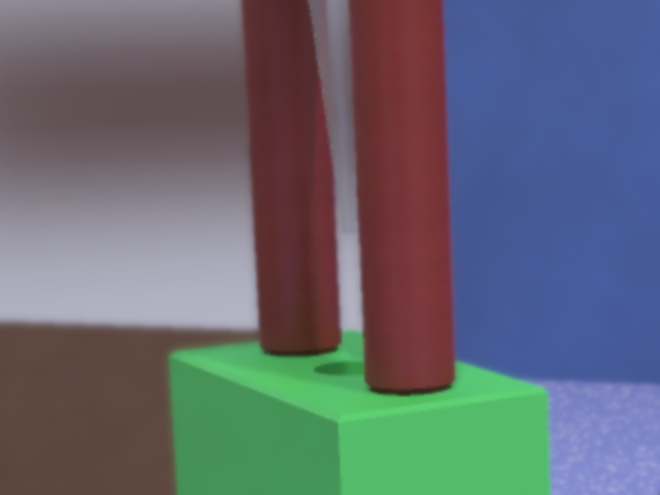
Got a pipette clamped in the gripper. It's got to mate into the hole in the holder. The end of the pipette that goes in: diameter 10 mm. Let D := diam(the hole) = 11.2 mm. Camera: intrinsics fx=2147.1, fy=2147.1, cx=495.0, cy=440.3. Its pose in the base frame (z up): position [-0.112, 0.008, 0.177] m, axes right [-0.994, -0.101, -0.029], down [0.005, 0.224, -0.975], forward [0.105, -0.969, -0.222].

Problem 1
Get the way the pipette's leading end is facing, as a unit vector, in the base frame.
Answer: [0.00, 0.00, -1.00]
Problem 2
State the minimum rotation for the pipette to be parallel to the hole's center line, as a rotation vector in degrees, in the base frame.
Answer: [0, 0, 0]
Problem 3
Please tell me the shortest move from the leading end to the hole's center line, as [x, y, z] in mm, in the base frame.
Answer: [0.4, 0.0, 0.0]
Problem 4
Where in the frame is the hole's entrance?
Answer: [353, 368]
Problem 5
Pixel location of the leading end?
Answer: [349, 231]
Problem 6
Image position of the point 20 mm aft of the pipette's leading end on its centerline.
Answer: [343, 86]
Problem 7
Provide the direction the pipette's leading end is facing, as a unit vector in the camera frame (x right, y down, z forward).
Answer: [0.03, 0.97, 0.22]
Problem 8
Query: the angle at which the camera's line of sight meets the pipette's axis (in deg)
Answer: 83°
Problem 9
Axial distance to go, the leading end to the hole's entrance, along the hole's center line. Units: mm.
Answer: 19 mm
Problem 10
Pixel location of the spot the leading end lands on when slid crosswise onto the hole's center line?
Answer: [347, 231]
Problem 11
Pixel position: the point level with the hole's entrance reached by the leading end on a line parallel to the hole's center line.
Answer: [355, 368]
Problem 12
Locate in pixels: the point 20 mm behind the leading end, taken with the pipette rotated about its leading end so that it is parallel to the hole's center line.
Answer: [343, 86]
